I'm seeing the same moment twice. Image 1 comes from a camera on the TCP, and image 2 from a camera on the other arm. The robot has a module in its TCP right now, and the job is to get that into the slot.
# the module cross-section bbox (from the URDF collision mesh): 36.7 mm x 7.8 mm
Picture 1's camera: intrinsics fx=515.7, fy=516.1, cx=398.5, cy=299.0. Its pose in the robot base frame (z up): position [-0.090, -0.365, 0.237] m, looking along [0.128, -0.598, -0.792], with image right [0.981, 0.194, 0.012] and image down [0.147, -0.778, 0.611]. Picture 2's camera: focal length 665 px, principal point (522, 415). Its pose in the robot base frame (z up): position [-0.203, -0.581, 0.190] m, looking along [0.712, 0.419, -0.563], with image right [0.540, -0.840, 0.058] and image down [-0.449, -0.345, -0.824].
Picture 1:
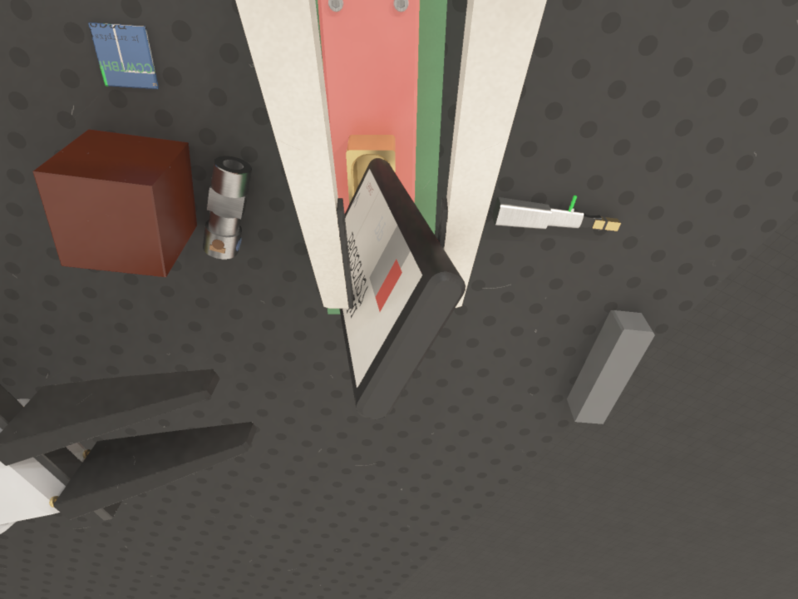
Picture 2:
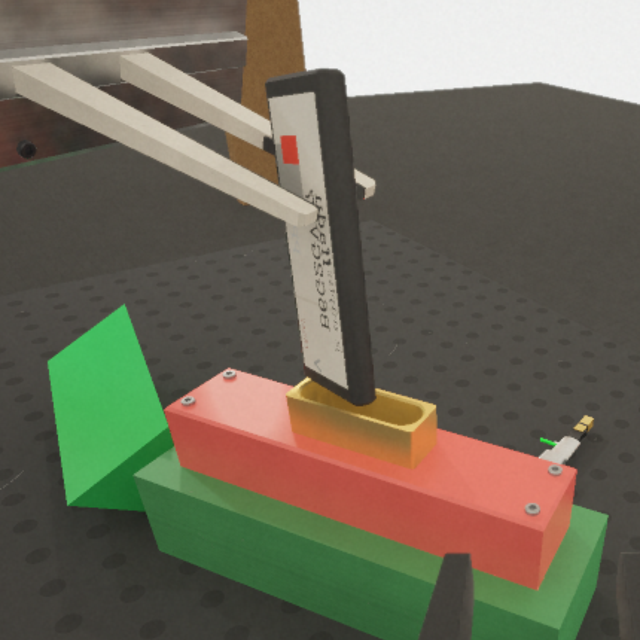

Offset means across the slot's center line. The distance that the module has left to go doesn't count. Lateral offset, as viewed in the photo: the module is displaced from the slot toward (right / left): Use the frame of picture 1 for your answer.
Left

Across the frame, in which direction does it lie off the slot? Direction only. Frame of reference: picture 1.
left

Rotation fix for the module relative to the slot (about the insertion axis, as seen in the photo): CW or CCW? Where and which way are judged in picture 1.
CCW

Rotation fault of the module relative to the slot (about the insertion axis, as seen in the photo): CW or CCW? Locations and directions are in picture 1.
CW

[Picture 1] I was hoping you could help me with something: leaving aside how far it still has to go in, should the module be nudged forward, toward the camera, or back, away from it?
back

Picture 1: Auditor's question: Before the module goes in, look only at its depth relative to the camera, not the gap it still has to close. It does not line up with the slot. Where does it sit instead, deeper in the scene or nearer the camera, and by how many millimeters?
Nearer the camera, 3.8 mm

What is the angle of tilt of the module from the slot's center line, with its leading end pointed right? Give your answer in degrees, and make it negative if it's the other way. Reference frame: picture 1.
-8.9

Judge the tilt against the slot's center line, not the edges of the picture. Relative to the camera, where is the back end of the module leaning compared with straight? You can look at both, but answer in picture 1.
Toward the camera

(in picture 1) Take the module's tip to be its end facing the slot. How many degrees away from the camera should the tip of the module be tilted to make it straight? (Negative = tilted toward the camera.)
-9.0°

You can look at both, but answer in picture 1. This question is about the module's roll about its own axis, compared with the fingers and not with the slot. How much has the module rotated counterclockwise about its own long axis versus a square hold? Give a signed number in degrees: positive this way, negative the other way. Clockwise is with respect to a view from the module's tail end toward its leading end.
-27.9

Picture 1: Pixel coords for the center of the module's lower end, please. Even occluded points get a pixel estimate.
(358, 208)

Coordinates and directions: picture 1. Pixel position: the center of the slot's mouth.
(372, 212)

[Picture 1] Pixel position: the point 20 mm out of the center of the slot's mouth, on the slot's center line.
(370, 242)

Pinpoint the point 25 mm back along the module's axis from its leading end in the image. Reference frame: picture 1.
(368, 236)

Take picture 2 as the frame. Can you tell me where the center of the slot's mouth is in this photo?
(360, 400)

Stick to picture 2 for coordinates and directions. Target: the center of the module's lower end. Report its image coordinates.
(339, 389)

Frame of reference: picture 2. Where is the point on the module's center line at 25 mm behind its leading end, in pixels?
(329, 307)

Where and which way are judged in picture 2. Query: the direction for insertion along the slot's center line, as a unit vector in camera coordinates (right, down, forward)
[-0.06, 0.82, 0.56]

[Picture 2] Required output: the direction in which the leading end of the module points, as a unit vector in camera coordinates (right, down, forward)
[0.01, 0.93, 0.38]

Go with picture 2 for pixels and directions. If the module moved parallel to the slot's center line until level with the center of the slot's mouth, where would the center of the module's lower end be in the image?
(341, 403)

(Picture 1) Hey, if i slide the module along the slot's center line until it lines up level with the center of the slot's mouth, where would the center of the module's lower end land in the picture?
(359, 201)
